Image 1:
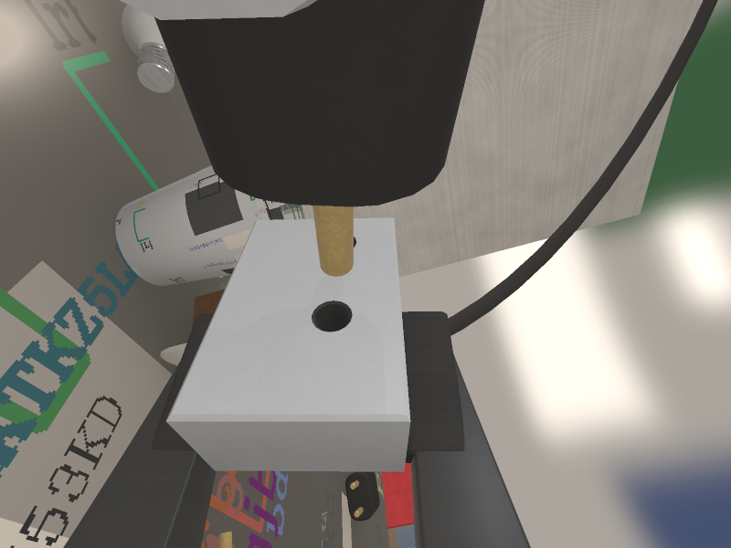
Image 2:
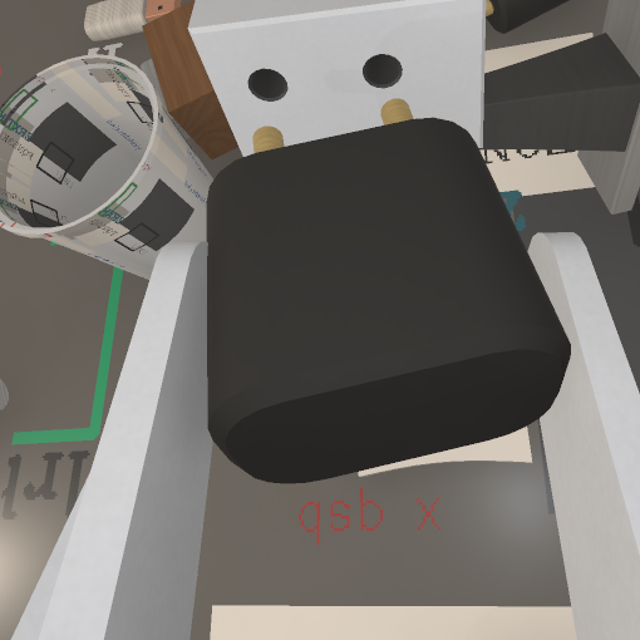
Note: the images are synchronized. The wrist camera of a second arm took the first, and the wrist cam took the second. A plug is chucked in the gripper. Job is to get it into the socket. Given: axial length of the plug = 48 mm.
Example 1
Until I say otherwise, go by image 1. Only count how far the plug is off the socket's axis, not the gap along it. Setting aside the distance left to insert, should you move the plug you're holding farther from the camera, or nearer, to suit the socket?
Farther

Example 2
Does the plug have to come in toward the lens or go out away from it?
out

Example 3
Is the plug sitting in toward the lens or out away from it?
in

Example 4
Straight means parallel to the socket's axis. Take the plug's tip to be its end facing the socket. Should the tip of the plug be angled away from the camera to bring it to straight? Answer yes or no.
no

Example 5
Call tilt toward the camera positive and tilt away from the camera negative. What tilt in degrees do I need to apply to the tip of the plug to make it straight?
+10.1°

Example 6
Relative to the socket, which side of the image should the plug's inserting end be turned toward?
Right

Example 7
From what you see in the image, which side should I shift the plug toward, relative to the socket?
The left

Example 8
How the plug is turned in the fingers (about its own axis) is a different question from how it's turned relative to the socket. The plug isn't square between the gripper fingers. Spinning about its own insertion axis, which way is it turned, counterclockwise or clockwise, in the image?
counterclockwise
